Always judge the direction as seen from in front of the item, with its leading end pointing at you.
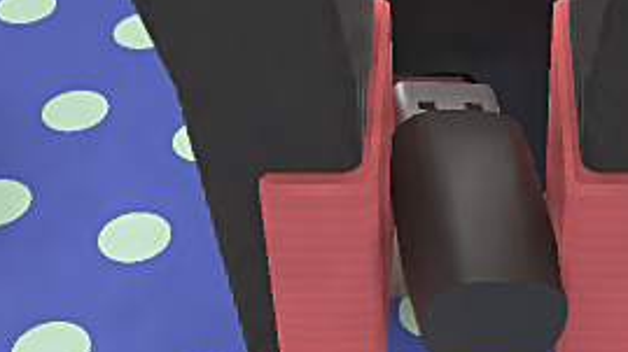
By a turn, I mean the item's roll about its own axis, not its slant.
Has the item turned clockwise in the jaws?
no
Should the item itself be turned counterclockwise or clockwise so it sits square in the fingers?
clockwise
